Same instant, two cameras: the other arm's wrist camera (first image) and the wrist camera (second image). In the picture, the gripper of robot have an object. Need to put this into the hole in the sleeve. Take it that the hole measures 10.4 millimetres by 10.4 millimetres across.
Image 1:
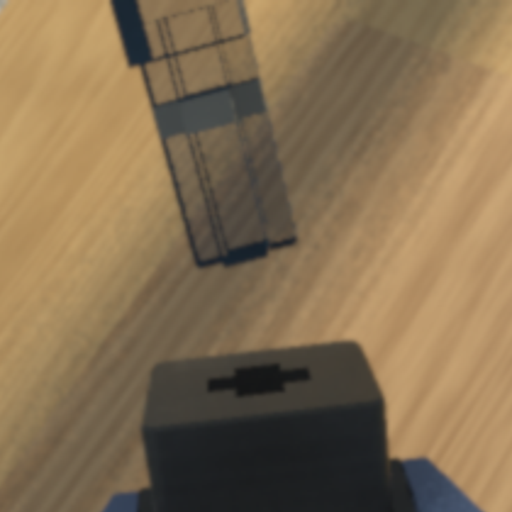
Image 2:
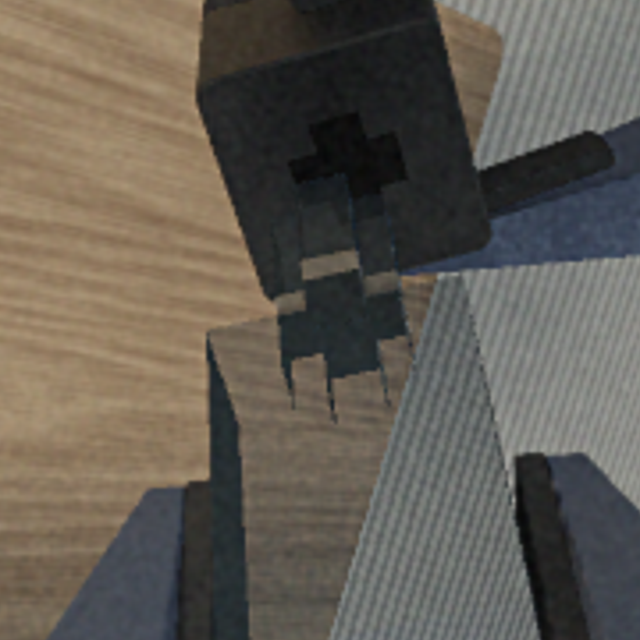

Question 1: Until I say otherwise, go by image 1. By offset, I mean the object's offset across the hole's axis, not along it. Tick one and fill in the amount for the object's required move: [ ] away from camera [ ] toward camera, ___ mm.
Toward camera, 2 mm
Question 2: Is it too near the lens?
No
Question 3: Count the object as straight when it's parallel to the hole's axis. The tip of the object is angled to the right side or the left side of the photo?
It is angled to the right side.
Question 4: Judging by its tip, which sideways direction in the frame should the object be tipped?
Left
